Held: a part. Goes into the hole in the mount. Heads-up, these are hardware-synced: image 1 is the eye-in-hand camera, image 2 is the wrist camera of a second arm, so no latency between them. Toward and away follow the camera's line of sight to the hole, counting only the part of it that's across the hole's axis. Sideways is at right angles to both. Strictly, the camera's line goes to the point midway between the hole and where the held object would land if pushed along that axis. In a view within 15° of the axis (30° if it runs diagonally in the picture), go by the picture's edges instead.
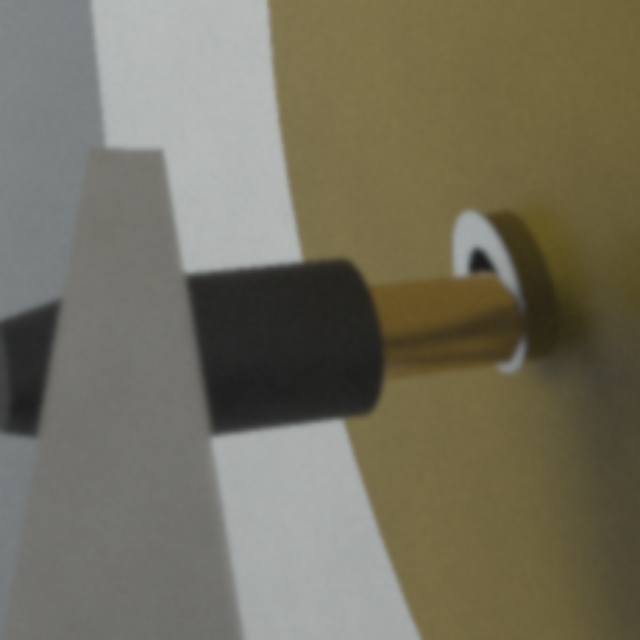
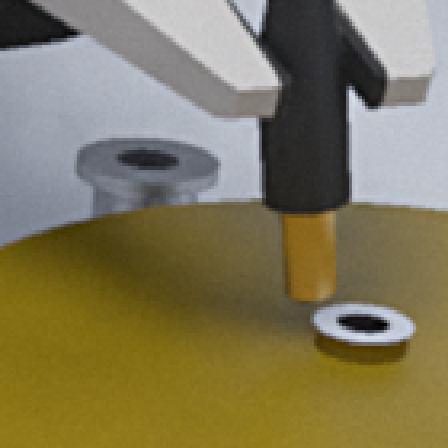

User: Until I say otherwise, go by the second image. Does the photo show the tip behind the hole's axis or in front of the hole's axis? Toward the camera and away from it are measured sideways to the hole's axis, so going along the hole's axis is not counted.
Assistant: Behind
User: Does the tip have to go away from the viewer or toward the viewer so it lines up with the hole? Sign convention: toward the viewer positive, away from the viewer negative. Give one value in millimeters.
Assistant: +2.2
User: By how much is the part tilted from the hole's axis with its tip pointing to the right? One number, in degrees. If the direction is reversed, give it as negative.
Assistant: +7.3
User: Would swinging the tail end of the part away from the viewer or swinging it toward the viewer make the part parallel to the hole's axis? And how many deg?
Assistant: Away, 4.2°
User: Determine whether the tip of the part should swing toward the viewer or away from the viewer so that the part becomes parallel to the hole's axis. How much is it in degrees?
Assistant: Toward, 4.2°
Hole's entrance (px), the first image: (488, 290)
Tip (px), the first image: (507, 316)
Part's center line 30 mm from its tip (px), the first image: (52, 370)
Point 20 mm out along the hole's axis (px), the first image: (206, 351)
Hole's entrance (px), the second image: (363, 323)
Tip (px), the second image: (310, 296)
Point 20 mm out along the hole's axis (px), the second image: (384, 137)
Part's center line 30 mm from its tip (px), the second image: (299, 18)
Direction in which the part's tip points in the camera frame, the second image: [0.09, 0.87, 0.49]
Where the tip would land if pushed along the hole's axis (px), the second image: (309, 310)
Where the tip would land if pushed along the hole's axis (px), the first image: (529, 311)
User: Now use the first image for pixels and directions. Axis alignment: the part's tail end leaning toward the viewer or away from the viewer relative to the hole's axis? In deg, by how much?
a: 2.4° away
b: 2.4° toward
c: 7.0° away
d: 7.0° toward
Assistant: d
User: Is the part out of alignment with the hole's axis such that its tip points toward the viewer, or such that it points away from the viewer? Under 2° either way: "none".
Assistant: Away
